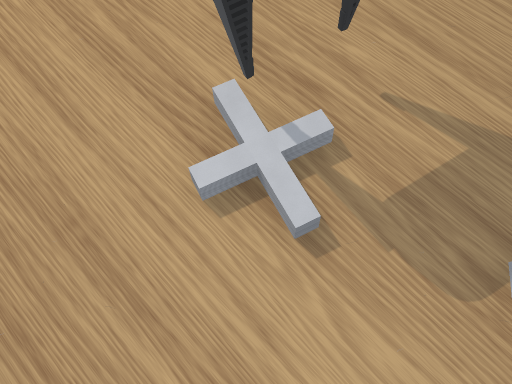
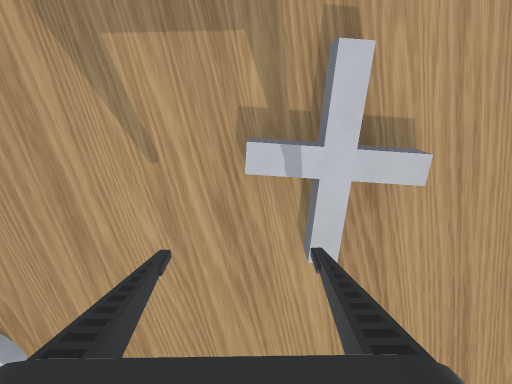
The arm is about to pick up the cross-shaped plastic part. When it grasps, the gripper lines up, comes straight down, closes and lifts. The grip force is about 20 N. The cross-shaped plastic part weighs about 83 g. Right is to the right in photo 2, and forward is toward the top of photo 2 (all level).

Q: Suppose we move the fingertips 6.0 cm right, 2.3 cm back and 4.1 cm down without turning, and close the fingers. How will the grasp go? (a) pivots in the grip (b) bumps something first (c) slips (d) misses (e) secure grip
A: e

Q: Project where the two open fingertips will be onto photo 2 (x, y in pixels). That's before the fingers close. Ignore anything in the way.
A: (271, 252) and (381, 250)

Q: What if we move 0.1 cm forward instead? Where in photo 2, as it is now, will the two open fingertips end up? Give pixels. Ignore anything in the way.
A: (171, 252) and (310, 250)

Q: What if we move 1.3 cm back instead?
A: (173, 273) and (309, 271)

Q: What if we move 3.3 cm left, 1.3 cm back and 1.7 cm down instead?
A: (129, 258) and (253, 256)

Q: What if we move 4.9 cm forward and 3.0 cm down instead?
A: (177, 158) and (306, 156)

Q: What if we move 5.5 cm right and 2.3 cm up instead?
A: (269, 276) and (428, 273)

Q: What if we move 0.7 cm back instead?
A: (172, 264) and (309, 262)

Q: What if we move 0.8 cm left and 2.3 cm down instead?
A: (168, 235) and (291, 233)

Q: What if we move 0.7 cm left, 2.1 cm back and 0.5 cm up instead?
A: (161, 290) and (298, 288)
